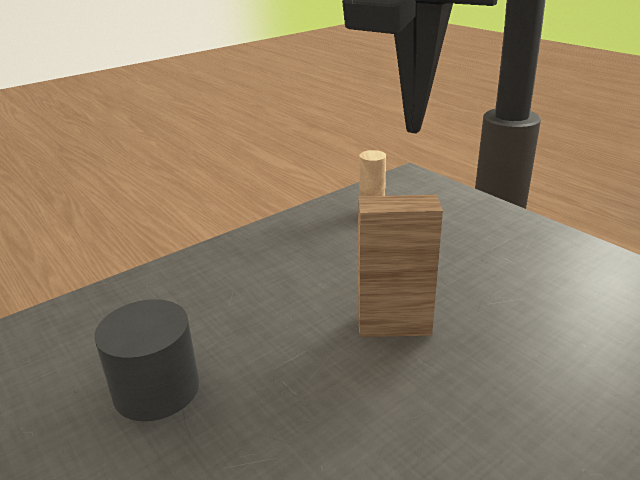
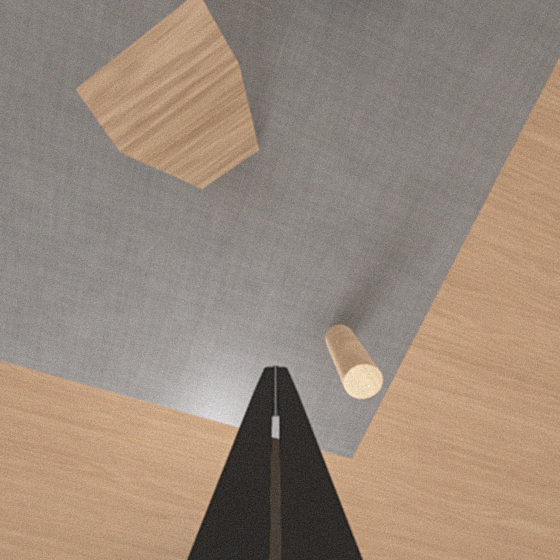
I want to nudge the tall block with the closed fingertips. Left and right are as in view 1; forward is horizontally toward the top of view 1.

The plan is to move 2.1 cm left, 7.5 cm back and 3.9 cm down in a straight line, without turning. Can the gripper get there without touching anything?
Yes
